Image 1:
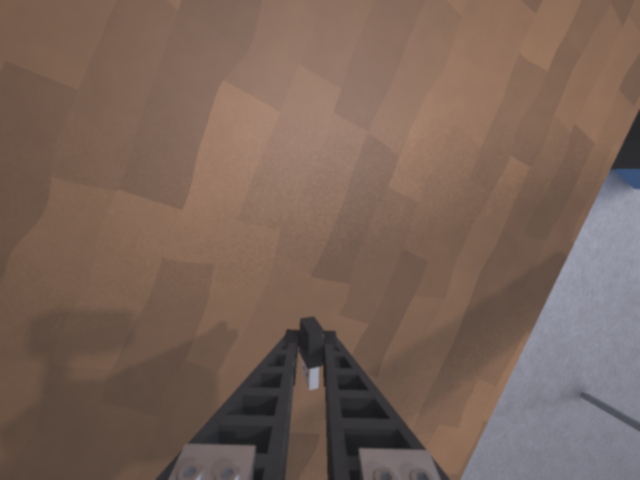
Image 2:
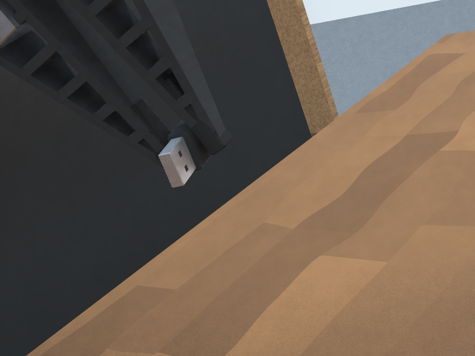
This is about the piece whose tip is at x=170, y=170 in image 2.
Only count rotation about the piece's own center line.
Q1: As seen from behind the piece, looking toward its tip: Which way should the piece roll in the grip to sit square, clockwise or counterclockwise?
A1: clockwise
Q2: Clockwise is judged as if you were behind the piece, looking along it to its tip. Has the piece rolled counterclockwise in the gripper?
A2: yes
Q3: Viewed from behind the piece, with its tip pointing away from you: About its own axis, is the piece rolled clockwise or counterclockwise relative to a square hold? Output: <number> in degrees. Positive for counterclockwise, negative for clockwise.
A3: 19.8
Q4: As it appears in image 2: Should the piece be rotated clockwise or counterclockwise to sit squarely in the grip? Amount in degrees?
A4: counterclockwise, 19.8°
